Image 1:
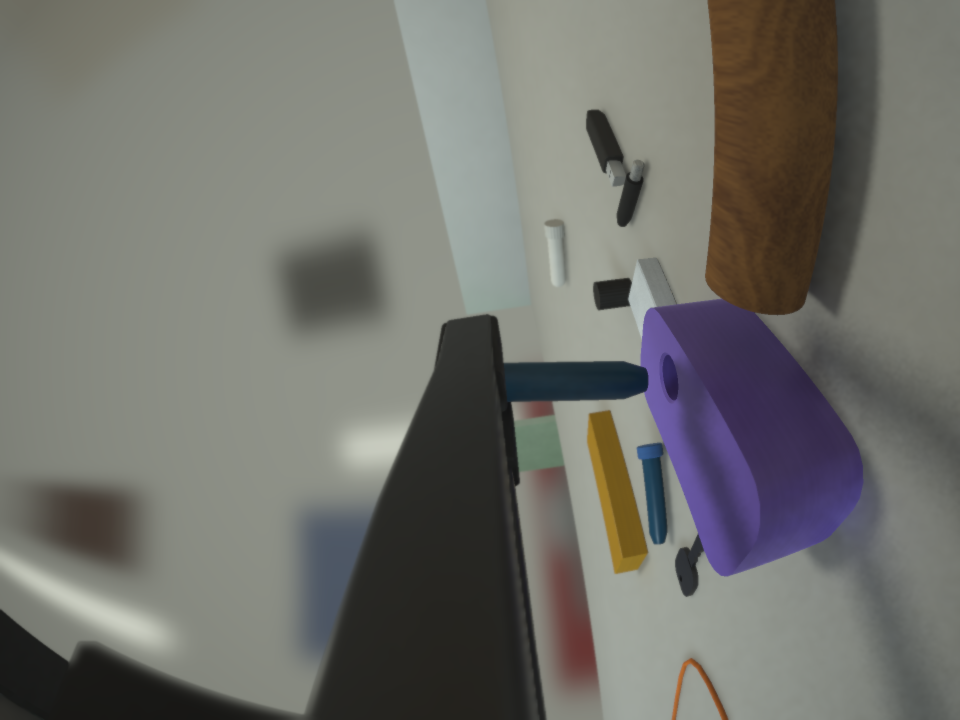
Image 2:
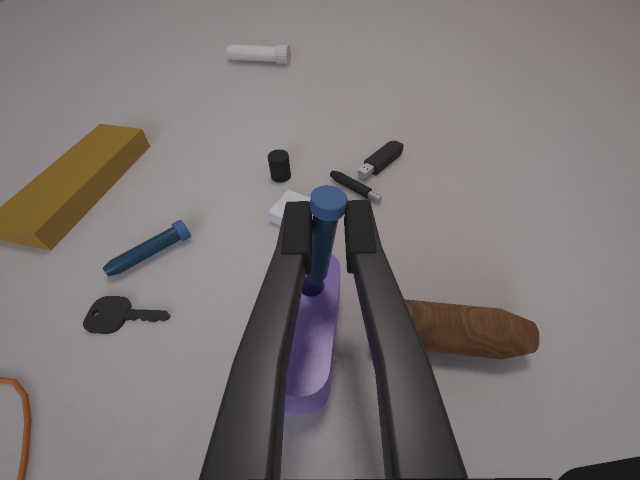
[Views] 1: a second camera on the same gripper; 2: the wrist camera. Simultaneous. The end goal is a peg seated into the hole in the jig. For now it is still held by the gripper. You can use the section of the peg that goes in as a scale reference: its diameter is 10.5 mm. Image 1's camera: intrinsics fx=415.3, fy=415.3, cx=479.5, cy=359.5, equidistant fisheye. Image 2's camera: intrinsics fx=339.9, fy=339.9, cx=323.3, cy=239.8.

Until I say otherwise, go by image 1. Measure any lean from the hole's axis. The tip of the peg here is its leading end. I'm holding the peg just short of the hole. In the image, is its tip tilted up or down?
Down
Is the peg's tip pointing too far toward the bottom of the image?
Yes
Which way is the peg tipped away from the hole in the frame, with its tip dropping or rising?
dropping
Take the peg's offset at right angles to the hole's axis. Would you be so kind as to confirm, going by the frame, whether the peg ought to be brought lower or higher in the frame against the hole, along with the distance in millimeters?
Lower, 1 mm
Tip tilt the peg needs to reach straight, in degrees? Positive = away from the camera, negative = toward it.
-3°
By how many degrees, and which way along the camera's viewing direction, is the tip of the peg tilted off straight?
3° away from the camera
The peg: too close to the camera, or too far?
Too close
